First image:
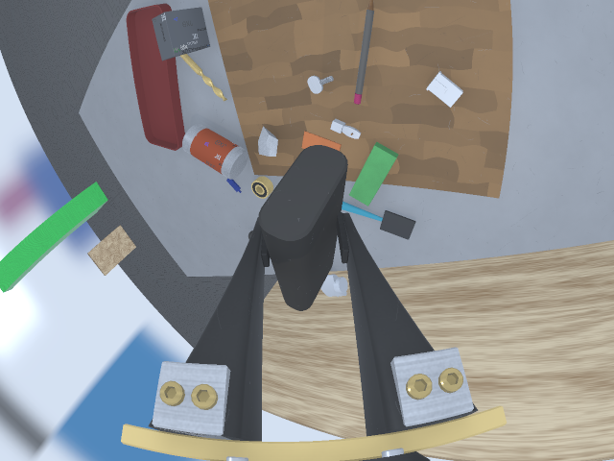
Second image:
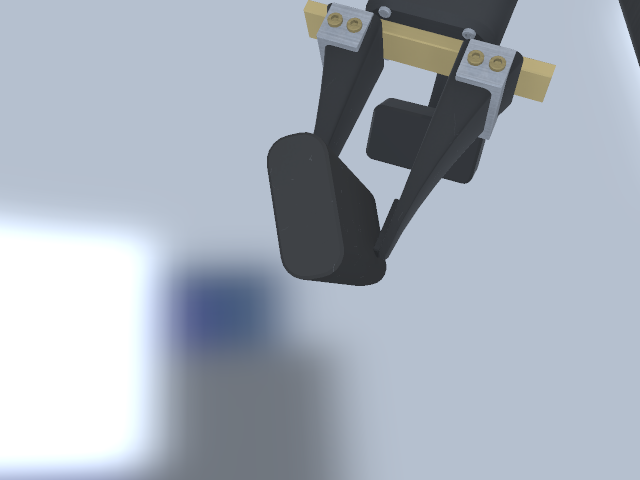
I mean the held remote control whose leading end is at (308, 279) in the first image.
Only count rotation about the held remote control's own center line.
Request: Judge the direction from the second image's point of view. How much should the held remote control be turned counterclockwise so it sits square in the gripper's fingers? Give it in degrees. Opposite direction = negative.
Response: -30
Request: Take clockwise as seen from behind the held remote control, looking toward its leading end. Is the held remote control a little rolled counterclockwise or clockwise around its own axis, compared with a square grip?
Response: Clockwise
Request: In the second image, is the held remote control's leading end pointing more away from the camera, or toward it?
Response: Toward
